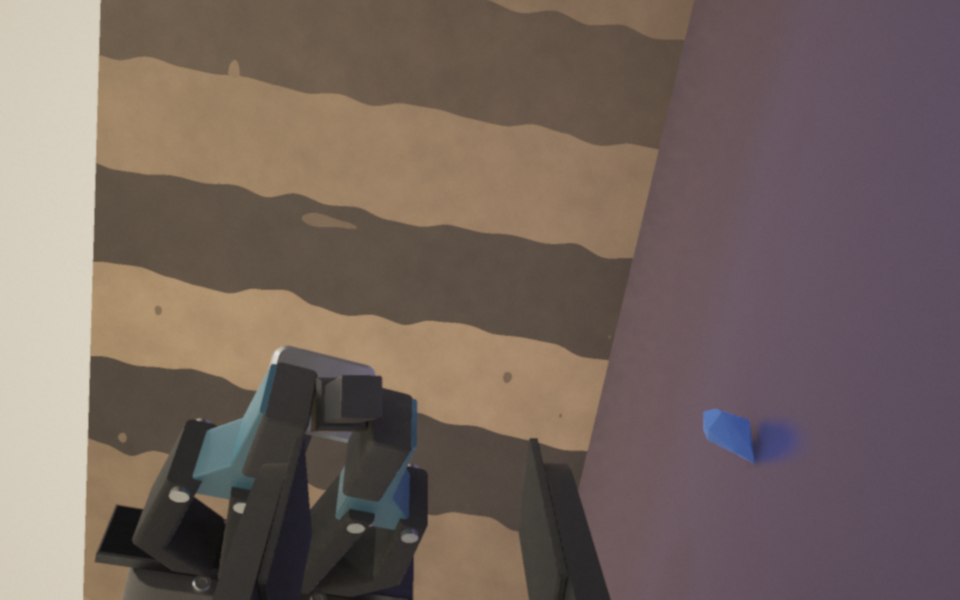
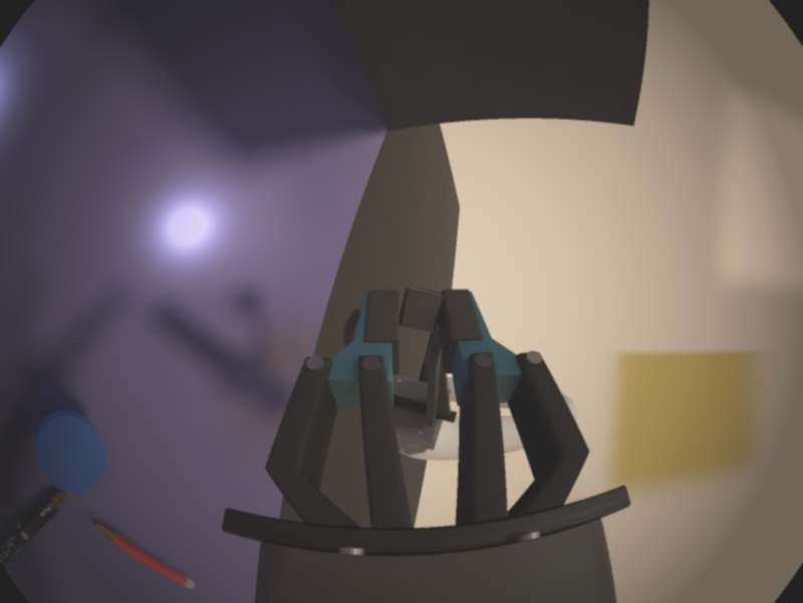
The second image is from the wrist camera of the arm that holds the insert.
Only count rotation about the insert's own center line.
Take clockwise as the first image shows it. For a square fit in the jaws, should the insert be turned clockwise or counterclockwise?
Clockwise
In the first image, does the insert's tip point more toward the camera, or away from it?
Toward
